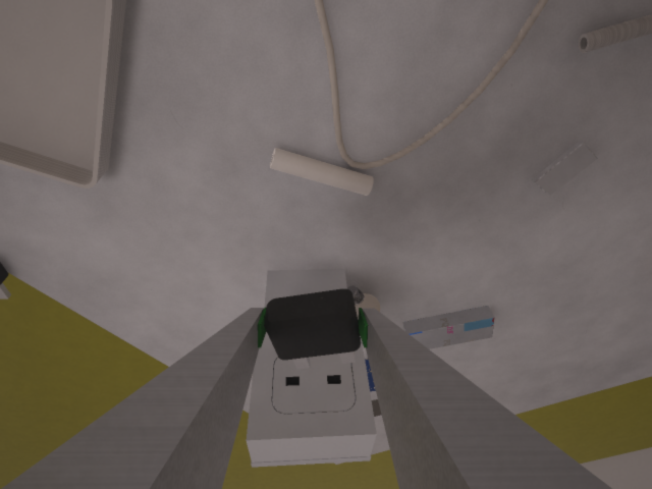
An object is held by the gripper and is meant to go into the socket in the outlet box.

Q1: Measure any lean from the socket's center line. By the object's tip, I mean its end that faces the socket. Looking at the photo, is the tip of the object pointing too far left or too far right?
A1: It's pointing too far right.
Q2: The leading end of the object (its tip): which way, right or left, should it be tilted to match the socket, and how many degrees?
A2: Left, 12.7°
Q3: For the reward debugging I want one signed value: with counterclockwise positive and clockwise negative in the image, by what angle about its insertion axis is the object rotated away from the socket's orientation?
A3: -2.5°
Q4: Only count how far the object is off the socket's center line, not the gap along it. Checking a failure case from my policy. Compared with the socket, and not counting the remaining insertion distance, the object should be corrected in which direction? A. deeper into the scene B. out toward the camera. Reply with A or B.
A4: A
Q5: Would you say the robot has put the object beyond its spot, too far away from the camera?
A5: No
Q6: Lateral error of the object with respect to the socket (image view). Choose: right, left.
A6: Right
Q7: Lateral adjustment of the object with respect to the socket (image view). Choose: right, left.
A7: Left
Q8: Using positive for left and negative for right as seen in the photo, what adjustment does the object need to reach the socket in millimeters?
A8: +6.1 mm
